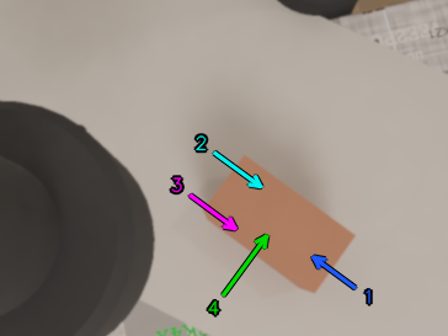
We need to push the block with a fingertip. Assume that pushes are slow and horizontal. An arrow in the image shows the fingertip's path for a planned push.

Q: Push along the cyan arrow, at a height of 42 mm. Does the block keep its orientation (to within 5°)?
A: No.
